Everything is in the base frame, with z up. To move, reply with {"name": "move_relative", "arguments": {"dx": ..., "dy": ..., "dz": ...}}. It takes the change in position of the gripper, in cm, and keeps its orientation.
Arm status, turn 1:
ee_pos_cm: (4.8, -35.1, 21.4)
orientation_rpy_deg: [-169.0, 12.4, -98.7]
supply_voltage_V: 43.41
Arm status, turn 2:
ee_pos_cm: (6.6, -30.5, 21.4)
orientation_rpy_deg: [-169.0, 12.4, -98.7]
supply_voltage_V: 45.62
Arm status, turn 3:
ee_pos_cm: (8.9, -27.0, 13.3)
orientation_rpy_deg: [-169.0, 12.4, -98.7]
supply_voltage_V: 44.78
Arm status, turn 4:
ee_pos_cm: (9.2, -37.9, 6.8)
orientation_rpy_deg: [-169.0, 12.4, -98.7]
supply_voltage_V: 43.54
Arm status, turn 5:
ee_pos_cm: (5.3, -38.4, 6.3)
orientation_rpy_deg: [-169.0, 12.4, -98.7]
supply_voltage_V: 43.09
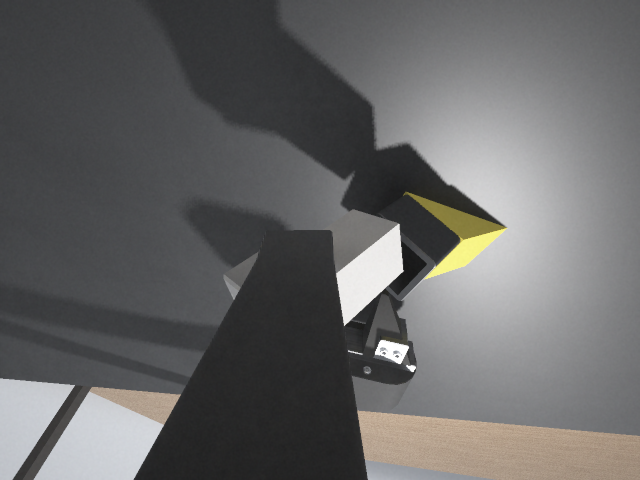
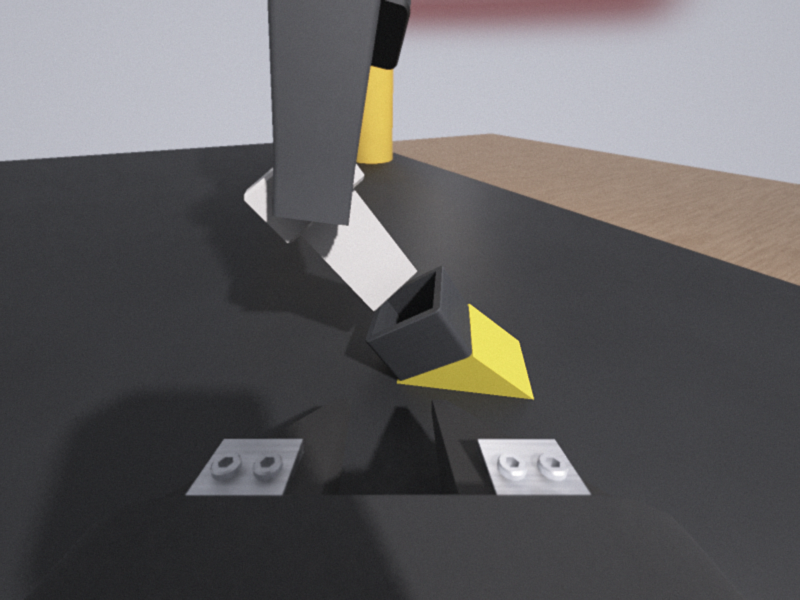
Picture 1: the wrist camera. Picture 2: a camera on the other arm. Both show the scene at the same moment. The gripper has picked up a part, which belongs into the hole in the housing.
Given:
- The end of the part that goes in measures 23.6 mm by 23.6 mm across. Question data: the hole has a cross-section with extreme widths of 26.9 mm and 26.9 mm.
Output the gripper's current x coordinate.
5.3 cm
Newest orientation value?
[-169.0, 12.4, -98.7]
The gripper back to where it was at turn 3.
{"name": "move_relative", "arguments": {"dx": 3.6, "dy": 11.4, "dz": 7.0}}
